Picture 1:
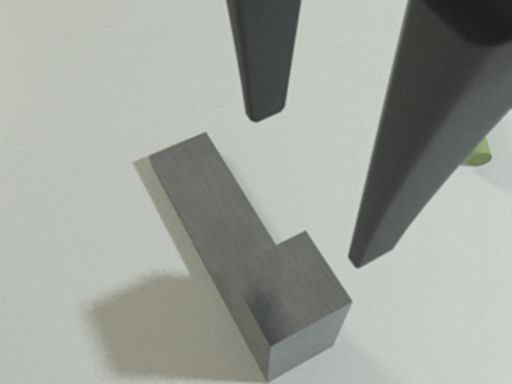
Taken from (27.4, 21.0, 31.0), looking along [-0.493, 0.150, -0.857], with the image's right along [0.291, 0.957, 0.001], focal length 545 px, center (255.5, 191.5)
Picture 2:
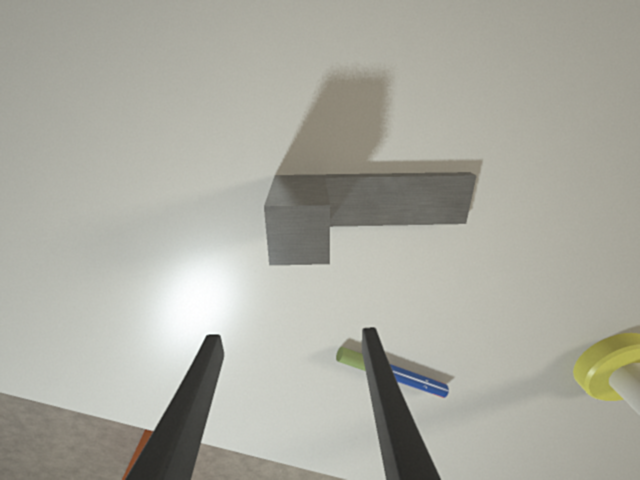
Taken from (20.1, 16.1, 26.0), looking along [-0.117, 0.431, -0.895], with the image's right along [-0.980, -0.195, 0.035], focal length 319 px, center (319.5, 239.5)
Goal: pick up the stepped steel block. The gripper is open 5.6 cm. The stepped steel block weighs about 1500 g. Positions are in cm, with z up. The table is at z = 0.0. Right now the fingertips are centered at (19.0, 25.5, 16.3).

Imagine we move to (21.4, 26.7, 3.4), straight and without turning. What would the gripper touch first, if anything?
The stepped steel block
